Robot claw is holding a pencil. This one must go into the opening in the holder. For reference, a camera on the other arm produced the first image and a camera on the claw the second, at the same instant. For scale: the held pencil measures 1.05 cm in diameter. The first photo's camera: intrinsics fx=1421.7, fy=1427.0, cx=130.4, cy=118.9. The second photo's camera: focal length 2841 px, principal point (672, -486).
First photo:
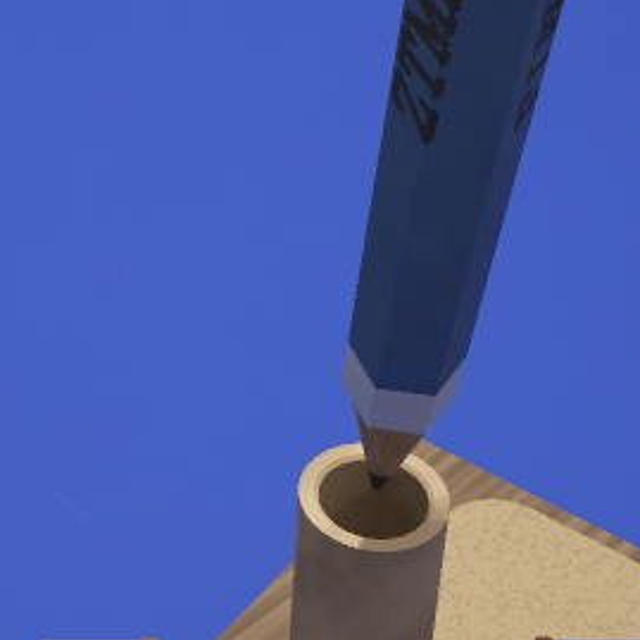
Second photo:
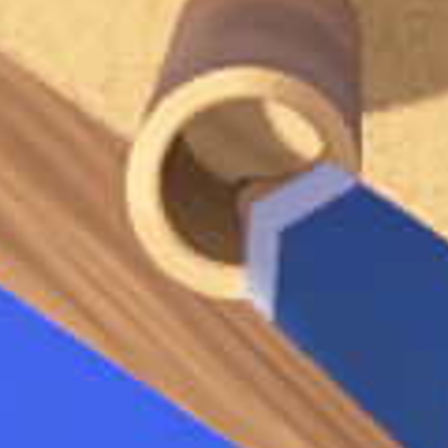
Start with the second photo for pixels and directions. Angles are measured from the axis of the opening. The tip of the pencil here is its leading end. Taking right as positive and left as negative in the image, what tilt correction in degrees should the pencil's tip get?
17°
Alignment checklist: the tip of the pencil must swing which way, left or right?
right
